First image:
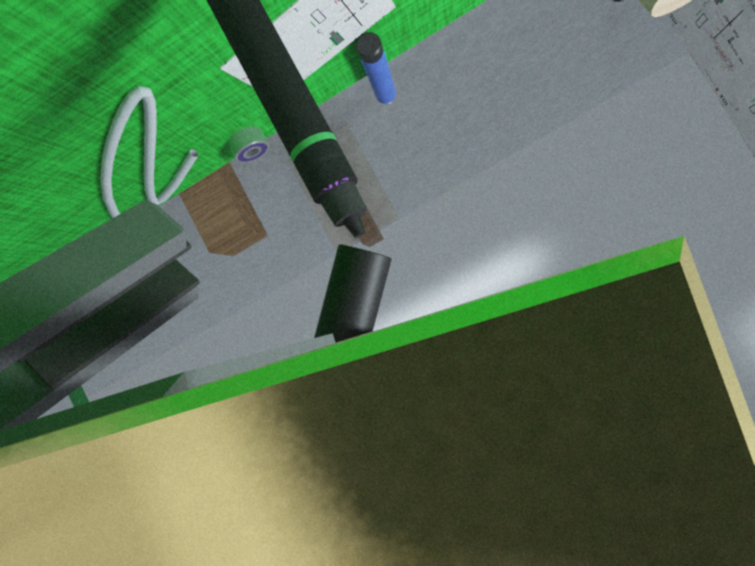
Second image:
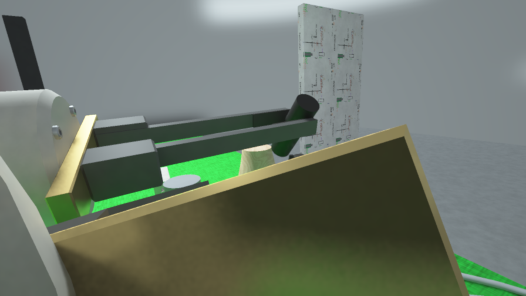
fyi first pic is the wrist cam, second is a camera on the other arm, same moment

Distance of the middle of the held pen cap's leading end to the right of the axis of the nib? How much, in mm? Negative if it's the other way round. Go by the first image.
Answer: -1.0
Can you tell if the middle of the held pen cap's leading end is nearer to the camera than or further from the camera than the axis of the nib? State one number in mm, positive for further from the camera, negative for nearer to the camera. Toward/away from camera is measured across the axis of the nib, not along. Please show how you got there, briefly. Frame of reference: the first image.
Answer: The first image: leading end at [365, 251], nib at [360, 235]
The second image: leading end at [280, 148], nib at [291, 155]
Let g be the gap along the axis, d the offset away from the first image's camera, and s the offset to the right in the first image
s ≈ -1.0 mm
In the first image it looks 5.0 mm out along the axis: 0.98 g + 0.19 d = 5.0
In the second image it looks -9.0 mm across the axis (right is positive): 0.87 d - 0.49 s = -9.0
Solving: g = 7.2 mm, d = -10.9 mm
Answer: -10.9
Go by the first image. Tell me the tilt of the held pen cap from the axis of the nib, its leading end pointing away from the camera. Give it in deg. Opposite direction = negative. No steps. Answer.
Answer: -5
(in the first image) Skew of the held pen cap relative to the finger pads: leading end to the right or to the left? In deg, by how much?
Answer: 32° right
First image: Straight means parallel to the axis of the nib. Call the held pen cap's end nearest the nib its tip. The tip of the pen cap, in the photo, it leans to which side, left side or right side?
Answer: right
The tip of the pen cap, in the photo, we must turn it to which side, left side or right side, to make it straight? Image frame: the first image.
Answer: left
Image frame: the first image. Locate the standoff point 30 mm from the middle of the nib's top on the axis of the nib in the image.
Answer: [404, 316]
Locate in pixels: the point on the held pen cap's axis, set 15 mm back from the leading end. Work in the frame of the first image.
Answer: [352, 299]
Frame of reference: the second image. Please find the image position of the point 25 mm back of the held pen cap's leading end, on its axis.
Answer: [291, 129]
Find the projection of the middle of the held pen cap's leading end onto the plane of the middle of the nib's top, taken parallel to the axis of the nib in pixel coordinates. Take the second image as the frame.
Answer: [280, 157]
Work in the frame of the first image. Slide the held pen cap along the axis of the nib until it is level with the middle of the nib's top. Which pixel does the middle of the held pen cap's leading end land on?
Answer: [353, 230]
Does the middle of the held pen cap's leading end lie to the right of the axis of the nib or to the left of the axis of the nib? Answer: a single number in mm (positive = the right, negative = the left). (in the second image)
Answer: -9.1
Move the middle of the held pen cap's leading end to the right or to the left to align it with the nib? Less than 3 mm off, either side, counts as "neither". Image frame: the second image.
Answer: right
